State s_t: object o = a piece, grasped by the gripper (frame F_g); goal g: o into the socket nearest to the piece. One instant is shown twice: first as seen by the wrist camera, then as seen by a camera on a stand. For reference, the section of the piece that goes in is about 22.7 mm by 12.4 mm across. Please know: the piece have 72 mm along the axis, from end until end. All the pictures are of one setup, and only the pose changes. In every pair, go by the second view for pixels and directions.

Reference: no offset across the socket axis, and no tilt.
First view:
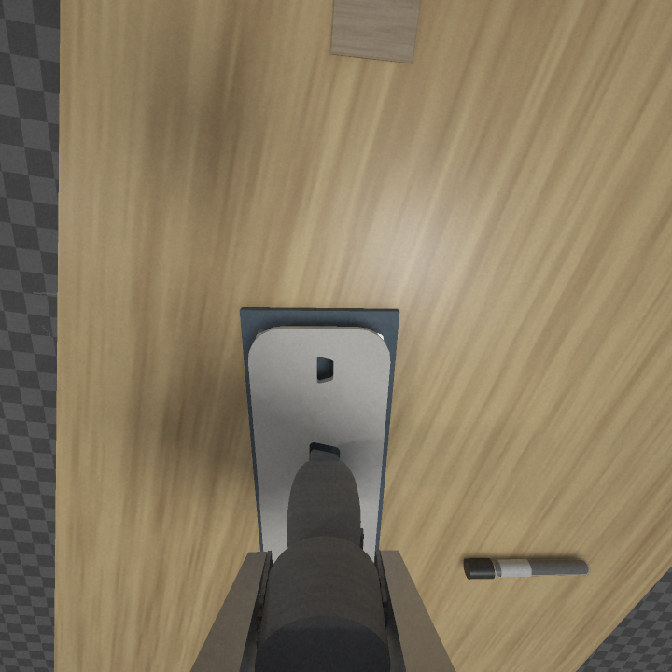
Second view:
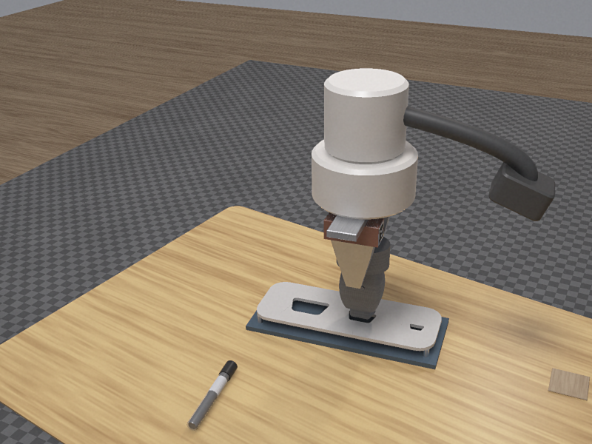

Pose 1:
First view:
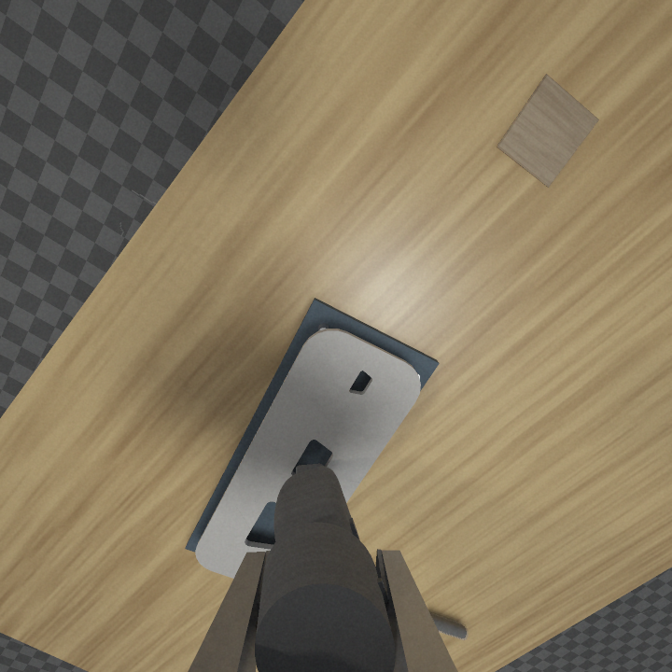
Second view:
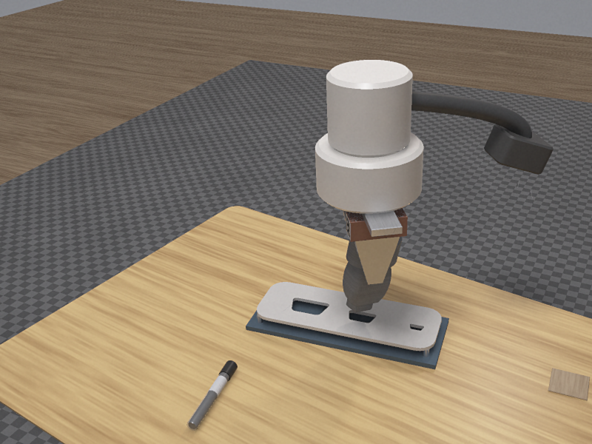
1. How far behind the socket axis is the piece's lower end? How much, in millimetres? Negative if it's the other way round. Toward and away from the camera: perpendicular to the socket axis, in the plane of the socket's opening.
-1.8

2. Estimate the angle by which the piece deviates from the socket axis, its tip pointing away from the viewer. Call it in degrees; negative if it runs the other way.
2

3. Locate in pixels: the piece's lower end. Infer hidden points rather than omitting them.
x=360, y=306

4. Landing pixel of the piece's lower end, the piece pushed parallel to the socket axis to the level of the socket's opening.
x=359, y=317
